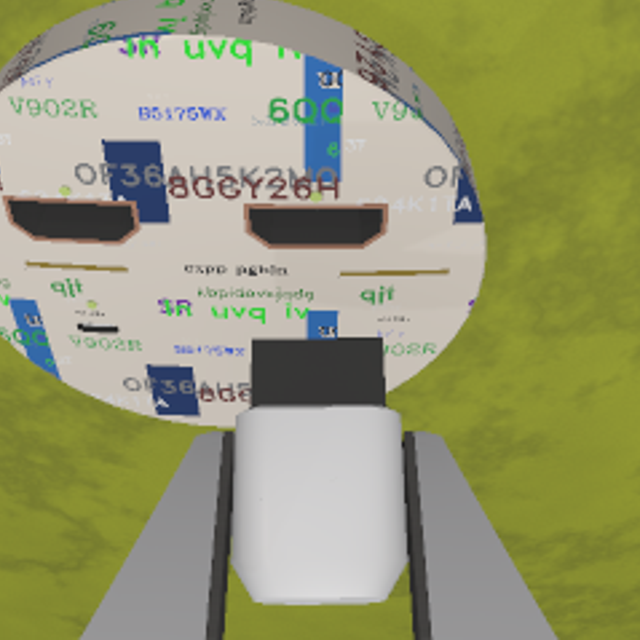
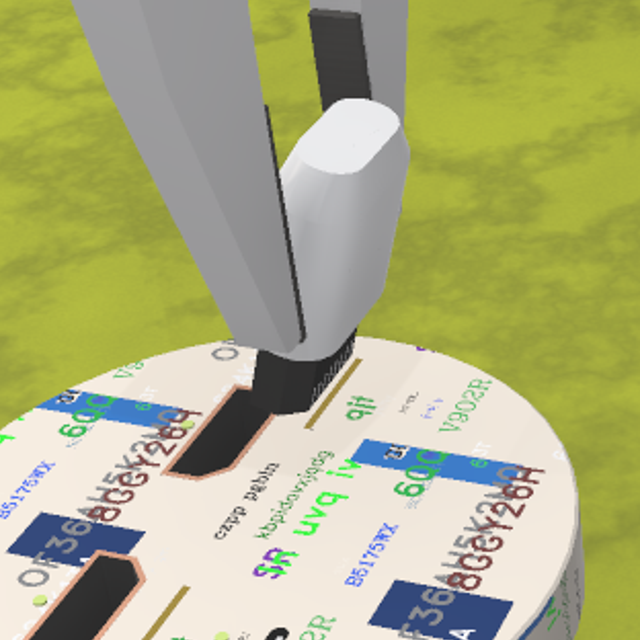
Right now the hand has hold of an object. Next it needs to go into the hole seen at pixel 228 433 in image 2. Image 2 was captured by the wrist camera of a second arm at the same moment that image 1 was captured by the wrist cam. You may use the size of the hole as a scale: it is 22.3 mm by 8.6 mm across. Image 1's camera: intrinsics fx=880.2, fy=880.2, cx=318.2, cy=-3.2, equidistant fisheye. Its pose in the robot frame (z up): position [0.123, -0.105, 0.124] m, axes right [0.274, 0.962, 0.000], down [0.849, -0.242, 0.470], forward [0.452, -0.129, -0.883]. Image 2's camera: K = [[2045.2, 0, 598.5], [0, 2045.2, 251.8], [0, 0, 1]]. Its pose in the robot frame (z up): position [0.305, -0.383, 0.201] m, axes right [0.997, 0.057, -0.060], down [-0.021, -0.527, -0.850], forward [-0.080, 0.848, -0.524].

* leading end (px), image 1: (317, 346)
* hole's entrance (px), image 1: (316, 227)
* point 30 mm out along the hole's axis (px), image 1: (315, 366)
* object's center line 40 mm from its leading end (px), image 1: (319, 579)
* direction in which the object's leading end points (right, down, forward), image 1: [-0.01, -0.70, 0.71]
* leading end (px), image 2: (306, 373)
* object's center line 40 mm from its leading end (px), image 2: (344, 156)
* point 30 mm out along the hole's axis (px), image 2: (196, 269)
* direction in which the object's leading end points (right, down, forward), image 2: [-0.22, 0.78, 0.58]
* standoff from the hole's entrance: 13.7 mm
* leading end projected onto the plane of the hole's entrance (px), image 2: (318, 447)
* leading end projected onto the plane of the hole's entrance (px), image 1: (317, 288)

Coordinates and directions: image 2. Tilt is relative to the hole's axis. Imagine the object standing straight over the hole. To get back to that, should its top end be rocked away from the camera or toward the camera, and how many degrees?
Away from the camera, 9 degrees.

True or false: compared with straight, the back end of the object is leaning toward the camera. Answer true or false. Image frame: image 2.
true

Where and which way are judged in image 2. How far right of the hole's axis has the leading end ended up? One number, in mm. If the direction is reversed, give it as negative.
13.0

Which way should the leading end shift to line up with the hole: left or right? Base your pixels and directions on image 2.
left

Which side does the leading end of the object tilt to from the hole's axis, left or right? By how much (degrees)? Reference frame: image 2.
left, 14°

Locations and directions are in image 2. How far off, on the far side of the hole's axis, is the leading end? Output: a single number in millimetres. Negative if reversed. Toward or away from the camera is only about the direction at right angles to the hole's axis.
-8.1

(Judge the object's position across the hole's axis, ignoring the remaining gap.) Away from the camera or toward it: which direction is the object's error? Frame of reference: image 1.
Away from the camera.

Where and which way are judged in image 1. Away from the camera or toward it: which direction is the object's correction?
Toward the camera.
